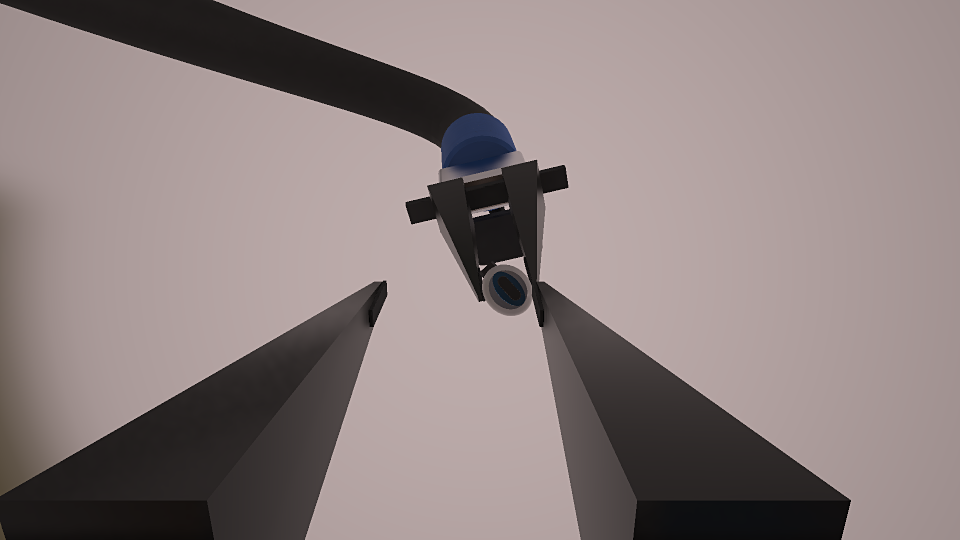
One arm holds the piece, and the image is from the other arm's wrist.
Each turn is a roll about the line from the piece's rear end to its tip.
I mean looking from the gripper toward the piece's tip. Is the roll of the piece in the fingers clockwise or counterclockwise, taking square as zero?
clockwise
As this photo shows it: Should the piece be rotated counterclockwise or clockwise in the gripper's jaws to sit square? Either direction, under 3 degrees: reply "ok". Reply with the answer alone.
clockwise
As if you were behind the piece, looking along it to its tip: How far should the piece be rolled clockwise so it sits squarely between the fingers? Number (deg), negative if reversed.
-30
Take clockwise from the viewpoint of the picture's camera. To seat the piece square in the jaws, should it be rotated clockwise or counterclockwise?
clockwise
